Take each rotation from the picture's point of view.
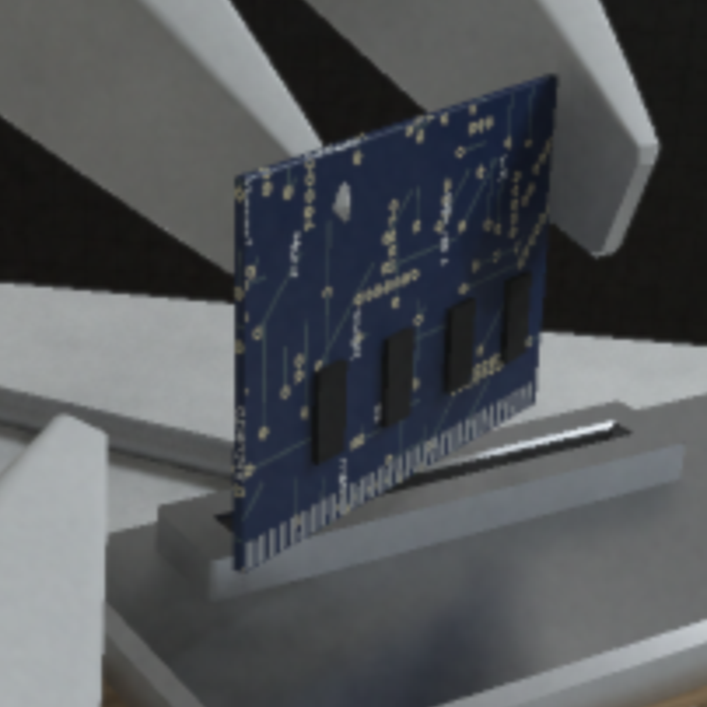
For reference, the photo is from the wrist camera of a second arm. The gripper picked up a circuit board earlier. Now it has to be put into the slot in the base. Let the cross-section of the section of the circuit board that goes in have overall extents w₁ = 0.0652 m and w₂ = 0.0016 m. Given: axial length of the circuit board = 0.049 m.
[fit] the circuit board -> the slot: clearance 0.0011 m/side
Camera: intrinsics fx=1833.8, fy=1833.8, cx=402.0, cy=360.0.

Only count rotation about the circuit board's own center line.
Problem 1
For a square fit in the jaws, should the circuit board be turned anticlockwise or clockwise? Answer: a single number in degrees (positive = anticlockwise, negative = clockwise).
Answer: -21
